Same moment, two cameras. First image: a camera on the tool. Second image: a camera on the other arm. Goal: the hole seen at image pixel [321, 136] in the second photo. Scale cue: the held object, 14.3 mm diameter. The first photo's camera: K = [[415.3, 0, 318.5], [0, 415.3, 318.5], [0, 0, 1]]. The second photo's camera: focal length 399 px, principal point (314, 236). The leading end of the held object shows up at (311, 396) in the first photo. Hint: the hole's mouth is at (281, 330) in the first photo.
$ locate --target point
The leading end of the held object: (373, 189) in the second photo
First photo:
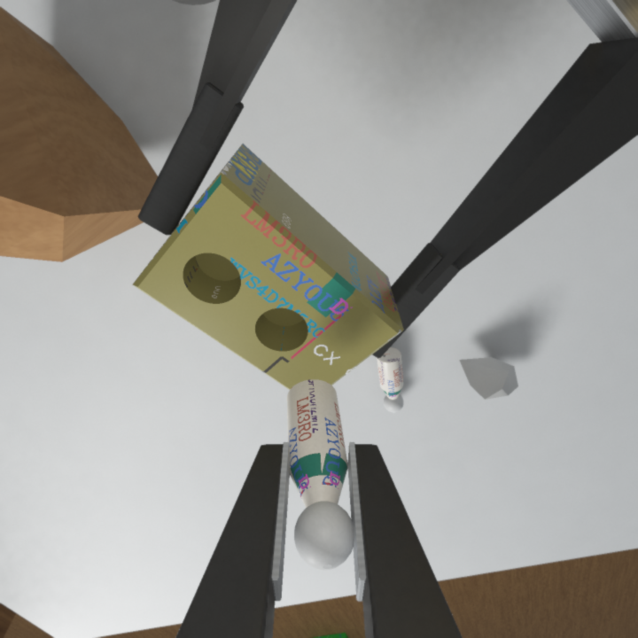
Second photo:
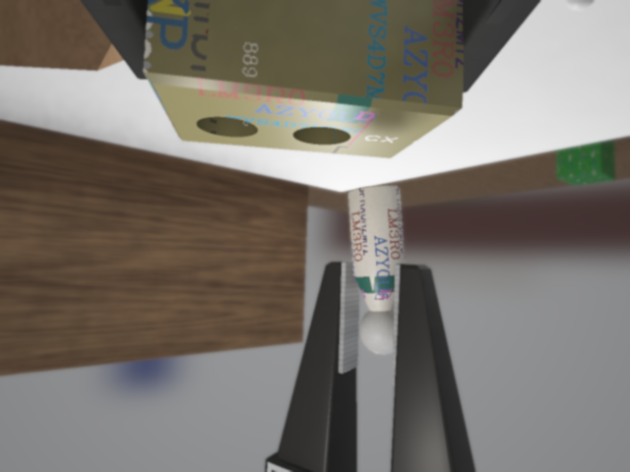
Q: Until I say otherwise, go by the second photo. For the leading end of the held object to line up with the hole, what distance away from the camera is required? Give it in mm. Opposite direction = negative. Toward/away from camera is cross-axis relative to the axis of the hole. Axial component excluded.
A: -8.1

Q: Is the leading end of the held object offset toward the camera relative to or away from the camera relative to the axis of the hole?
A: away

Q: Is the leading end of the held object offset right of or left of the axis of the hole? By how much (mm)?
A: 14.6 mm right

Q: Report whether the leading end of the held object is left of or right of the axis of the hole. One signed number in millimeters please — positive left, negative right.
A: -14.6

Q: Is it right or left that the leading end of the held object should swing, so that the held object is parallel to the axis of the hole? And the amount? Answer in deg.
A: 5° right

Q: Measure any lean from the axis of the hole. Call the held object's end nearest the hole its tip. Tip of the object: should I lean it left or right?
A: Right.
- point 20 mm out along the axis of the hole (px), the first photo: (275, 376)
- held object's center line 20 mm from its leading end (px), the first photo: (317, 456)
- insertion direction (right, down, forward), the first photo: [0.00, -0.56, 0.83]
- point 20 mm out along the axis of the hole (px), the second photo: (318, 211)
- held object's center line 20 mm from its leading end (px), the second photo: (378, 260)
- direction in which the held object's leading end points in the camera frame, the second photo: [-0.05, -1.00, 0.07]
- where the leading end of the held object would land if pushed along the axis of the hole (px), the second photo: (374, 146)
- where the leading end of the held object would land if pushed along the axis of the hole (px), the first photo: (312, 367)

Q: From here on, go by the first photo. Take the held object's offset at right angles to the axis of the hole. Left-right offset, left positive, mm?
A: -10.0 mm

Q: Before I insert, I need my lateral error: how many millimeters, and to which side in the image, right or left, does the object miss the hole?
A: 10.0 mm, right

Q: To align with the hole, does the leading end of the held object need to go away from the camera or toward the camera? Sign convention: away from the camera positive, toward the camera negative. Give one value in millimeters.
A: -13.4
